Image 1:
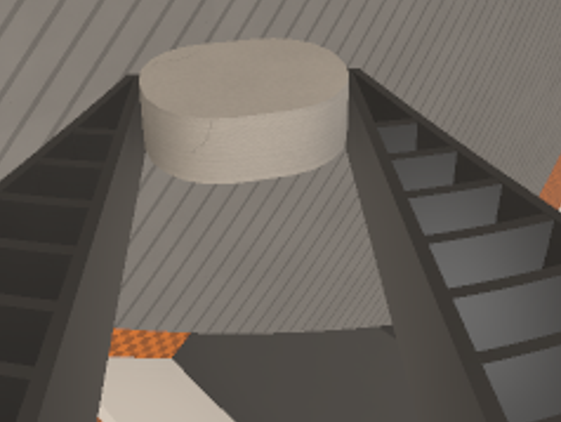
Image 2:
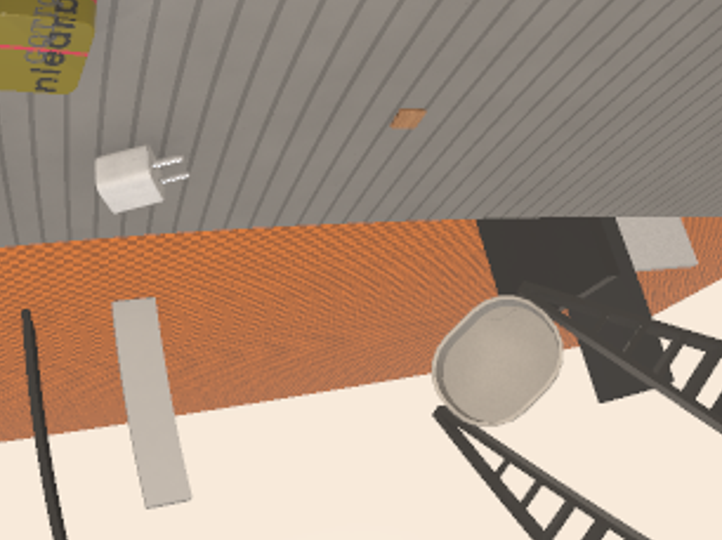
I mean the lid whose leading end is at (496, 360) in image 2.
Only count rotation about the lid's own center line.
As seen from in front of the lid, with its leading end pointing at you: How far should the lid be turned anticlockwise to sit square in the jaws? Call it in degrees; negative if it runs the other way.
11
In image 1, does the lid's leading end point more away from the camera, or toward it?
Away
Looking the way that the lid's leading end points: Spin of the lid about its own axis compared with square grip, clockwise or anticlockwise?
Anticlockwise
